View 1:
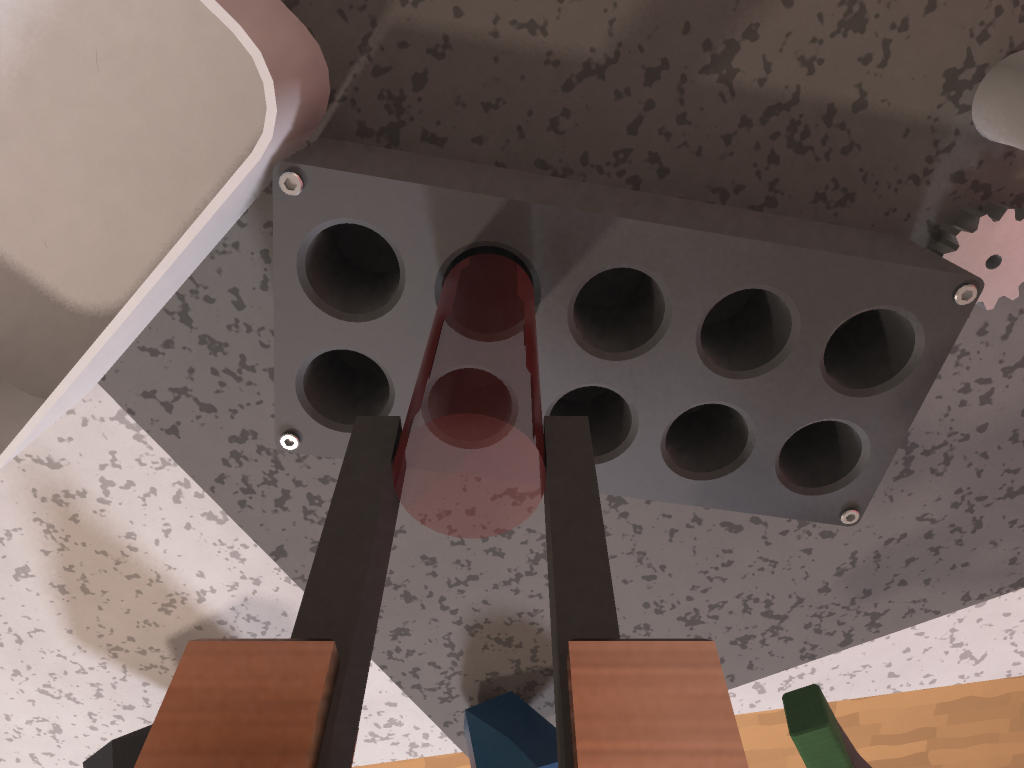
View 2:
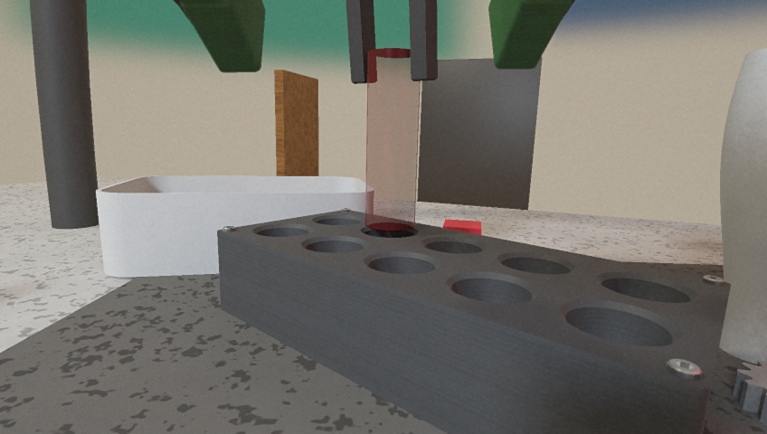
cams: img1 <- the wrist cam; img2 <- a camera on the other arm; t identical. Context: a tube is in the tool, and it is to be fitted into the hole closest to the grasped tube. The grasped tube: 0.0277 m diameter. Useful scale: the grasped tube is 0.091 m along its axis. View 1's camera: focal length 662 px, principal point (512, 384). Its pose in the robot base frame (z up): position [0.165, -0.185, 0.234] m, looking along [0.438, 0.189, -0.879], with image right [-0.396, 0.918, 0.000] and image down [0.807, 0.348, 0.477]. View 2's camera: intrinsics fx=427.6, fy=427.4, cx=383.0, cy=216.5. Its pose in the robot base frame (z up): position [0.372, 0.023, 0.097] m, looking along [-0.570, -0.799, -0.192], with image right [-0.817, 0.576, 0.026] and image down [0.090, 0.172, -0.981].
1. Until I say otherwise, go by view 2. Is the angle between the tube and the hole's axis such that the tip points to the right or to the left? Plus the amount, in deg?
0 deg

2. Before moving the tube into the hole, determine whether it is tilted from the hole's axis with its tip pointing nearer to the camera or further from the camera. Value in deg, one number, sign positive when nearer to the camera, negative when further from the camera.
0

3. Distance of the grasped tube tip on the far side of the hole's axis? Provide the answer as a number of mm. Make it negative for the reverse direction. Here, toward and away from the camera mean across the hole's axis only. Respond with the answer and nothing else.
0
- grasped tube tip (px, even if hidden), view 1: (488, 297)
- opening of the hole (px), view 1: (487, 293)
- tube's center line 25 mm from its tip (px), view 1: (484, 330)
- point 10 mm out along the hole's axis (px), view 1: (486, 305)
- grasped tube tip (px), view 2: (389, 226)
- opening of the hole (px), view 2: (389, 230)
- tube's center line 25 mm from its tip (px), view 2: (391, 181)
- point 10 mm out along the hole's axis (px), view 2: (390, 213)
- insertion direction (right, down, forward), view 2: [-0.03, 0.98, 0.19]
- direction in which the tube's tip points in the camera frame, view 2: [-0.02, 0.98, 0.19]
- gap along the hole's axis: 2 mm
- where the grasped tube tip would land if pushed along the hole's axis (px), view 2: (389, 230)
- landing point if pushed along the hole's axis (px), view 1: (488, 294)
